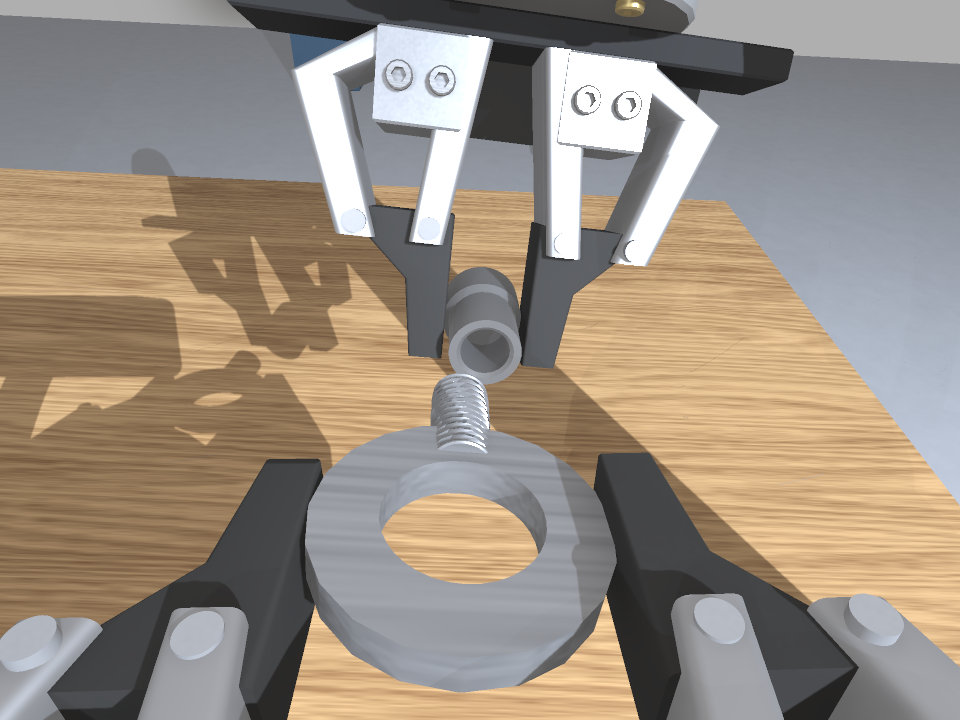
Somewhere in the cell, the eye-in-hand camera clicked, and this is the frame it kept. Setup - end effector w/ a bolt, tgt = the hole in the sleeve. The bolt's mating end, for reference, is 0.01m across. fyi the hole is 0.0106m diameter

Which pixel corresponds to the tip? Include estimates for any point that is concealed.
(459, 395)
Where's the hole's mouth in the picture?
(485, 353)
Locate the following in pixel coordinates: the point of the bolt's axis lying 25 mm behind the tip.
(460, 491)
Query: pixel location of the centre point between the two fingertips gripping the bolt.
(461, 494)
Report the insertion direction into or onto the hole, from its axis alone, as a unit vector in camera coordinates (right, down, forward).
[-0.04, -0.49, 0.87]
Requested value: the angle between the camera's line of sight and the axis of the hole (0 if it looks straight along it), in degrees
29
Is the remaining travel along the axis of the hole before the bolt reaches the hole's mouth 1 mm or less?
No
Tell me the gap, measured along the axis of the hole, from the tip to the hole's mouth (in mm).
21
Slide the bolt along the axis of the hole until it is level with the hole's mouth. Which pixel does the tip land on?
(459, 341)
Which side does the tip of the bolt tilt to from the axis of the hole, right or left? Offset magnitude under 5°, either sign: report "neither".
neither
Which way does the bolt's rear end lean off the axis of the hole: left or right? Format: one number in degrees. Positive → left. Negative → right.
0
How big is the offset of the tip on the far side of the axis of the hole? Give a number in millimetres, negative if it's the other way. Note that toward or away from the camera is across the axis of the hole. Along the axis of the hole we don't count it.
-3
